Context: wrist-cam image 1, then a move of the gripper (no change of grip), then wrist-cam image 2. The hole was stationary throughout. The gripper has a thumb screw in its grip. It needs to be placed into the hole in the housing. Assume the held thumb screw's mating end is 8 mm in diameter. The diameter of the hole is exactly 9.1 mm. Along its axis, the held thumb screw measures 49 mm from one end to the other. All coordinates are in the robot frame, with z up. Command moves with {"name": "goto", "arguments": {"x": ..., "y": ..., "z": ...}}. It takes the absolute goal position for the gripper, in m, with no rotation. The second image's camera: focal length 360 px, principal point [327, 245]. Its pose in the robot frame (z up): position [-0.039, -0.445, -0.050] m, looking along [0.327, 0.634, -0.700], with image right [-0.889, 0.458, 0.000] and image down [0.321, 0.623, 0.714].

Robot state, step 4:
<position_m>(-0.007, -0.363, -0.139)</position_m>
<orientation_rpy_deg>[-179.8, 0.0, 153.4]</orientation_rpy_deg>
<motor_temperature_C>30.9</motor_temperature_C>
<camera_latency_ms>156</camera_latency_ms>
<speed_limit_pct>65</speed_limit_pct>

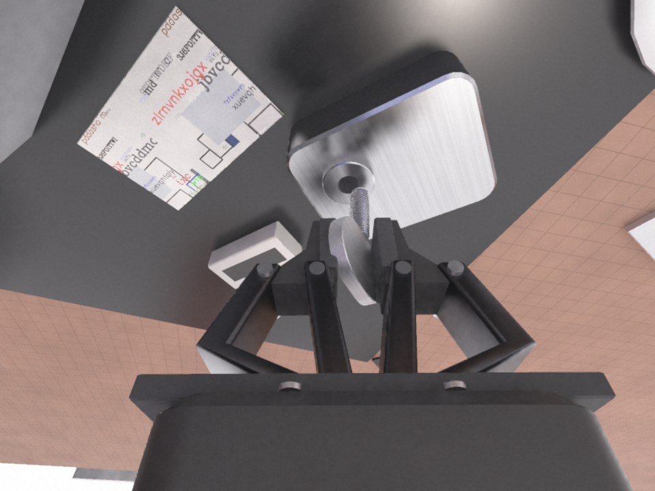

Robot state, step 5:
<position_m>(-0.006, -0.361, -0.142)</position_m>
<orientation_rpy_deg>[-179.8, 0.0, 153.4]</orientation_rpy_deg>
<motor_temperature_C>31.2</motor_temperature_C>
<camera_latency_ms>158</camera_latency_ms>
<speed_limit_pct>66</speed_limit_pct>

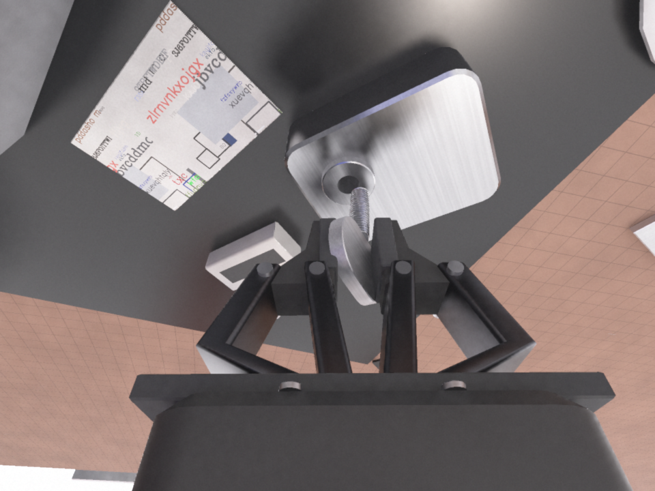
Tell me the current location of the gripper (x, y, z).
(-0.006, -0.361, -0.142)

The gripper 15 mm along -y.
{"name": "goto", "arguments": {"x": -0.006, "y": -0.376, "z": -0.142}}

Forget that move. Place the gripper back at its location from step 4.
{"name": "goto", "arguments": {"x": -0.007, "y": -0.363, "z": -0.139}}
